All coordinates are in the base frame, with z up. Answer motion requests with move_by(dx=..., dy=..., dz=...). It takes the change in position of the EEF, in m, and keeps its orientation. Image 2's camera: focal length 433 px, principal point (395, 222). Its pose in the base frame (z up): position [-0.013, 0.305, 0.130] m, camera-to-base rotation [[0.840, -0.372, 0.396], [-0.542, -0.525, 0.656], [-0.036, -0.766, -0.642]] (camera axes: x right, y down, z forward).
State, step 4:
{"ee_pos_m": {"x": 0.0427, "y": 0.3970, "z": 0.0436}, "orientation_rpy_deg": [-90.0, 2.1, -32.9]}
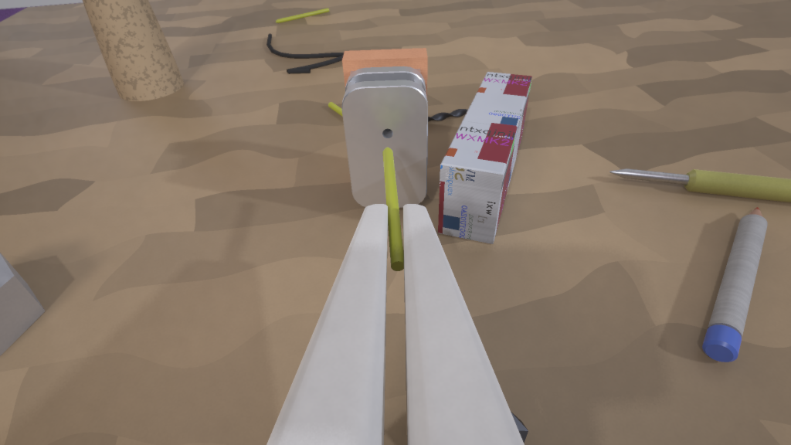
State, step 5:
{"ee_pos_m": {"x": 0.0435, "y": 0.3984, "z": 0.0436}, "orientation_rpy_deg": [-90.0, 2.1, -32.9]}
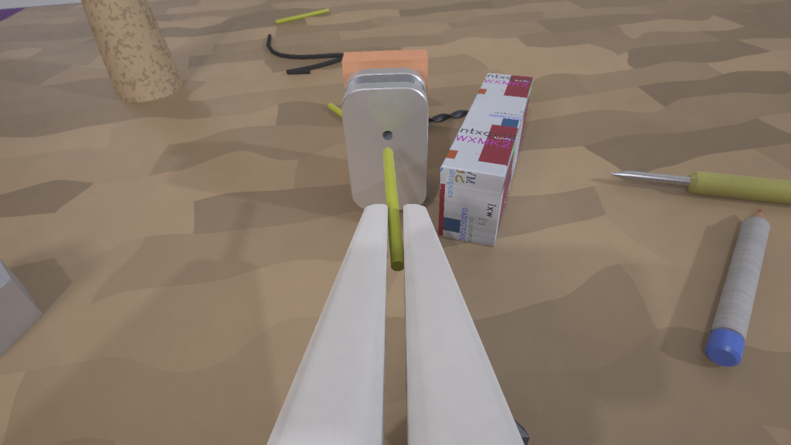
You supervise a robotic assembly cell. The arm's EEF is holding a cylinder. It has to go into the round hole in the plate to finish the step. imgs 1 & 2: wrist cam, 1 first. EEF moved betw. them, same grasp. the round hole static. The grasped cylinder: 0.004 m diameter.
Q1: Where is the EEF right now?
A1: {"x": 0.0435, "y": 0.3984, "z": 0.0436}
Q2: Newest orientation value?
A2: [-90.0, 2.1, -32.9]
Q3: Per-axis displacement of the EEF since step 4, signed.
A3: {"x": 0.0008, "y": 0.0014, "z": 0.0000}
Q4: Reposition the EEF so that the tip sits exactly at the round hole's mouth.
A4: move_by(dx=0.0039, dy=0.0059, dz=0.0024)
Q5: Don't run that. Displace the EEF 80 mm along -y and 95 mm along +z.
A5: move_by(dx=0.0000, dy=-0.0800, dz=0.0950)
